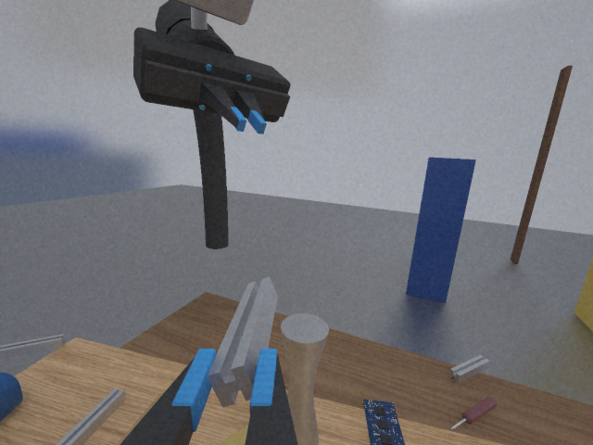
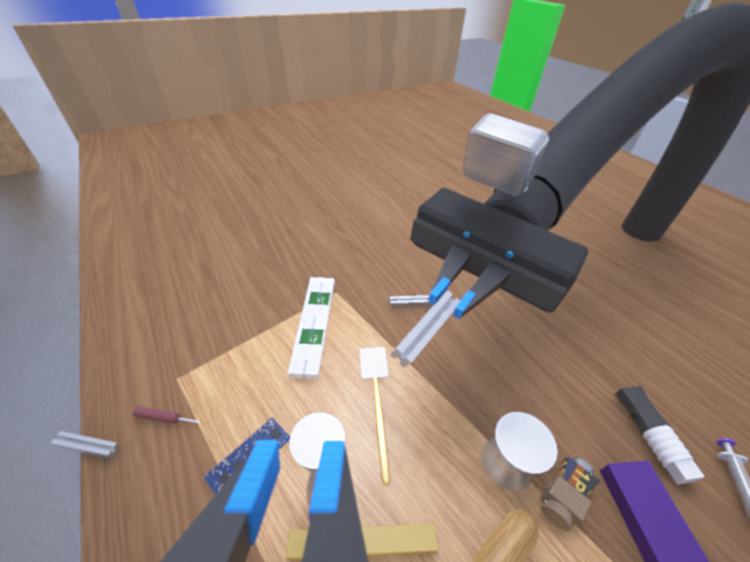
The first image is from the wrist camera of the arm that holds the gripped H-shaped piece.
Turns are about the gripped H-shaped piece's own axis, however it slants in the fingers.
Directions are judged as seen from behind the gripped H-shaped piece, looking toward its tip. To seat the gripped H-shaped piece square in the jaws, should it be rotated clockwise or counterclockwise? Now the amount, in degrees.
Clockwise, 20°

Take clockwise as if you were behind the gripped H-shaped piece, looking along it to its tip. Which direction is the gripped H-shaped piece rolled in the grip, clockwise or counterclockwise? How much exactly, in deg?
Counterclockwise, 20°

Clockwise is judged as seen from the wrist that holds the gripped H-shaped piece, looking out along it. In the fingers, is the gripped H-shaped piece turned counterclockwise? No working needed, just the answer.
Yes

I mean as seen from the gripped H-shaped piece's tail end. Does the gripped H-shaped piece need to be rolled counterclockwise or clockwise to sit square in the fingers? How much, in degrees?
Clockwise, 20°
